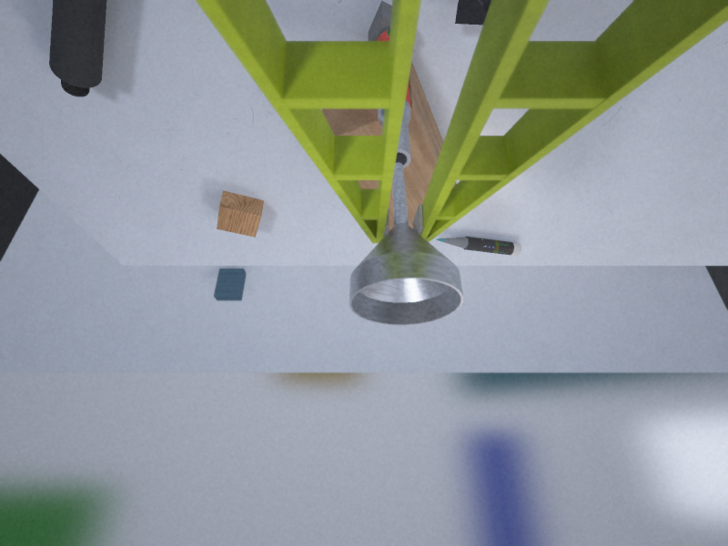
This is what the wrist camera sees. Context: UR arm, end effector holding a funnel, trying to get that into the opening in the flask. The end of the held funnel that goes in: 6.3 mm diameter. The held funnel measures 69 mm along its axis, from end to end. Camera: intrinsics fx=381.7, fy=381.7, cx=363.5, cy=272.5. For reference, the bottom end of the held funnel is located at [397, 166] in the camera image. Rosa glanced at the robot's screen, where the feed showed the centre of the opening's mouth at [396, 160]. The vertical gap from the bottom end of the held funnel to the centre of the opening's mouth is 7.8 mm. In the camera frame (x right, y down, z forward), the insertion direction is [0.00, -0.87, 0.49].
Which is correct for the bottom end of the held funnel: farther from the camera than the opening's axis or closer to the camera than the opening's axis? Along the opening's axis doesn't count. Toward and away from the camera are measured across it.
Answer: Closer

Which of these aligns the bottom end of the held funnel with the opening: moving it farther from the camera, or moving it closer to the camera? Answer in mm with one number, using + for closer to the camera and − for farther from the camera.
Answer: -3.6
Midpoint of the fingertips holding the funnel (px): [399, 232]
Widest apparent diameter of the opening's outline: 20 px
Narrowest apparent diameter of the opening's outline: 15 px
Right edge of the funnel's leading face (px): [403, 166]
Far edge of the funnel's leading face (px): [397, 170]
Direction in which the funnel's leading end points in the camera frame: [0.00, -0.87, 0.49]
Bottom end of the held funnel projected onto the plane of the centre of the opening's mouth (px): [397, 154]
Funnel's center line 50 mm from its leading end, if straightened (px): [403, 259]
